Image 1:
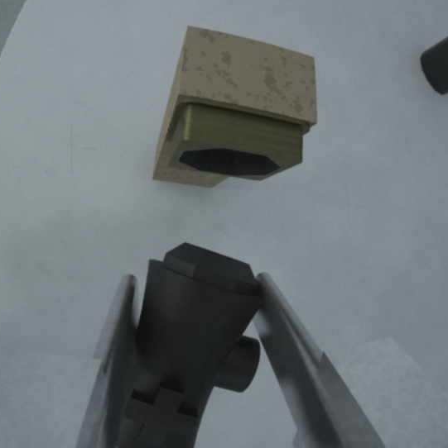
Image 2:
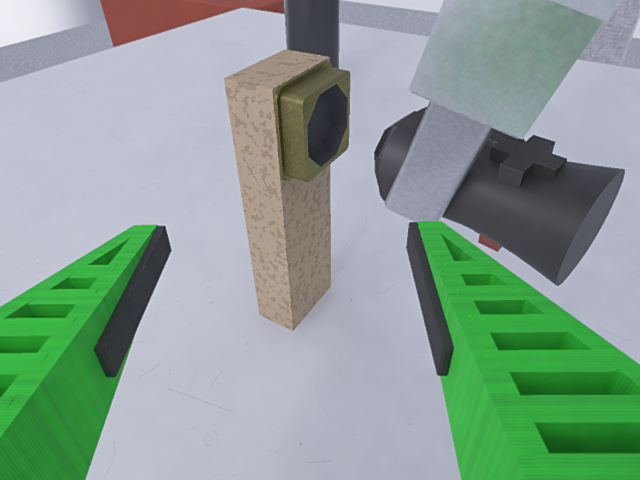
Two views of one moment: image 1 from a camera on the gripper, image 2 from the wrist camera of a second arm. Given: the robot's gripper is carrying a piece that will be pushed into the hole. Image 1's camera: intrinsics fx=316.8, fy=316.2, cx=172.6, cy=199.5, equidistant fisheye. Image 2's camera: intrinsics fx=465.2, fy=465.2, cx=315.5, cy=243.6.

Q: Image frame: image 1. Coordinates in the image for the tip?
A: [215, 253]
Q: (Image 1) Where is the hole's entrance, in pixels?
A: [228, 164]
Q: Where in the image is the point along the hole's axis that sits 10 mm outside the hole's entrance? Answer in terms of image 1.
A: [225, 196]
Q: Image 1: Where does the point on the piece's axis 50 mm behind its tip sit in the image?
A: [160, 396]
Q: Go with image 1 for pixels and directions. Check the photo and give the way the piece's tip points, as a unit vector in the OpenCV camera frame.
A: [0.34, -0.93, 0.13]
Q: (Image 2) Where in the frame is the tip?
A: [391, 148]
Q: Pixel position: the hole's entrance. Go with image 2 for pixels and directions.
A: [328, 126]
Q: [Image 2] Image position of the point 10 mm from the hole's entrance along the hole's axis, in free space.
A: [351, 132]
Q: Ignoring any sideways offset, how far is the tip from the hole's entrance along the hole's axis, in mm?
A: 27.1 mm
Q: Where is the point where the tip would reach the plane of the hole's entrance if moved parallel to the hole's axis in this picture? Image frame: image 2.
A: [327, 132]
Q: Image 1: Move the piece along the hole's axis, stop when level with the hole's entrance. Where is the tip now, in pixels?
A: [225, 165]
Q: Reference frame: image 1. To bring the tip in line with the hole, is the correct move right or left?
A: right
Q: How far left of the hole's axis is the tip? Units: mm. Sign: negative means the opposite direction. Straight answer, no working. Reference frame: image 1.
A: 1.1
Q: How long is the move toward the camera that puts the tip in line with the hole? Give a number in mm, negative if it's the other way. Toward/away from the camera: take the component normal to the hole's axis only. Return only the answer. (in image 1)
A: 2.2
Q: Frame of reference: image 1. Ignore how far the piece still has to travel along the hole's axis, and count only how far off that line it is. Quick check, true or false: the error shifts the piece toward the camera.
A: False
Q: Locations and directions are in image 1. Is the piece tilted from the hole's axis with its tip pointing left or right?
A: right
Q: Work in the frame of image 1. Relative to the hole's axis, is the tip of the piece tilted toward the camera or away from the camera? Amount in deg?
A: away, 3°
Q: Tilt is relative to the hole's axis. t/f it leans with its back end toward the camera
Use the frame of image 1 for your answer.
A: true
